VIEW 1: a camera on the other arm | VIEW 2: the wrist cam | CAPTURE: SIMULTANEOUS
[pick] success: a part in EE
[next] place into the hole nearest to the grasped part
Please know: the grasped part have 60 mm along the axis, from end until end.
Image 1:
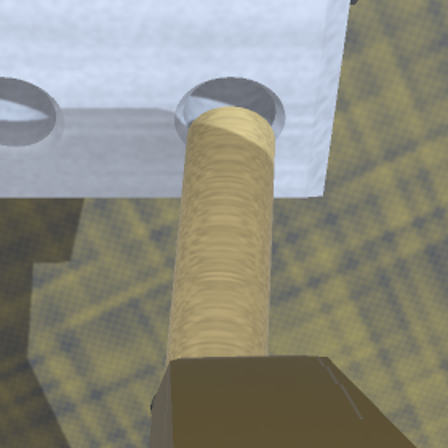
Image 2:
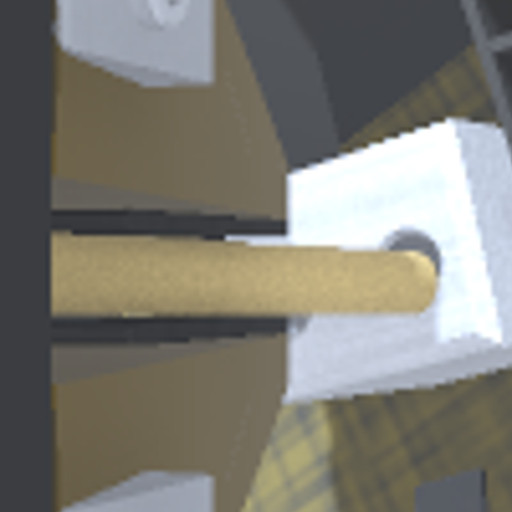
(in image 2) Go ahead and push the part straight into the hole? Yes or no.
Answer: No. Tilt the part's rear end 4° to the near side, pivoting on its leading end. Shift the part 0.0017 m toward the top of the picture and 0.0006 m to the far side. Then push it straight in.
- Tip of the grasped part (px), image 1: (230, 140)
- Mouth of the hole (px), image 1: (229, 120)
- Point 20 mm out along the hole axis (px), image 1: (234, 338)
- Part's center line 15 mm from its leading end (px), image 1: (221, 293)
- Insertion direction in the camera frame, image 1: [0.00, -0.87, 0.50]
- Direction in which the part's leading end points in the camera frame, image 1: [0.06, -0.84, 0.53]
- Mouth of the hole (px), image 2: (408, 267)
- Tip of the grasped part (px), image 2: (410, 283)
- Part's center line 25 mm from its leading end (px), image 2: (260, 279)
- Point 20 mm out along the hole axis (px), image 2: (303, 266)
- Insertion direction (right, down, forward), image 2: [0.58, 0.00, 0.82]
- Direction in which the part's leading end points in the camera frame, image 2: [0.63, 0.02, 0.77]
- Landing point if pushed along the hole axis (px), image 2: (412, 283)
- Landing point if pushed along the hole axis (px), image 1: (230, 137)

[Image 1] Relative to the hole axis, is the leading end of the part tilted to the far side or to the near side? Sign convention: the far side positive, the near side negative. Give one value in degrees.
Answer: 2

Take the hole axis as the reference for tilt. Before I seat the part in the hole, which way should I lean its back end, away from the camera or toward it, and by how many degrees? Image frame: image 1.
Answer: Away from the camera, by 2 degrees.
